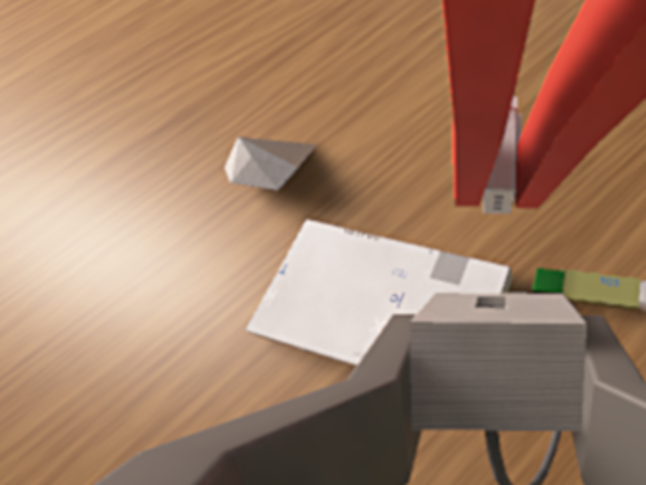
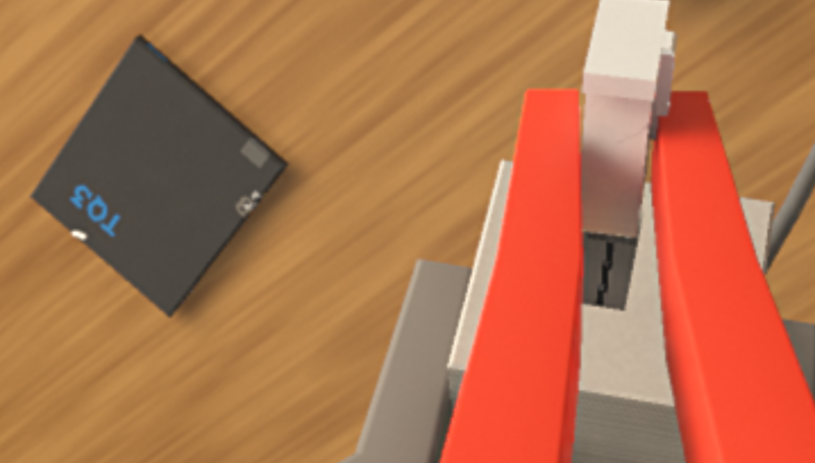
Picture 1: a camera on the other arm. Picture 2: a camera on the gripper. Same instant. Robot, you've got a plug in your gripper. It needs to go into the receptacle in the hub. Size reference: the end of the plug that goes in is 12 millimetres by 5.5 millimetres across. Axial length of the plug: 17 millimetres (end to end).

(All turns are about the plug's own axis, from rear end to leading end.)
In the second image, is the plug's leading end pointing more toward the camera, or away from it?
away

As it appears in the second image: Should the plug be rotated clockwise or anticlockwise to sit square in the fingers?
anticlockwise

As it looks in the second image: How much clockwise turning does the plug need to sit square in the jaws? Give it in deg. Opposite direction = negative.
-8
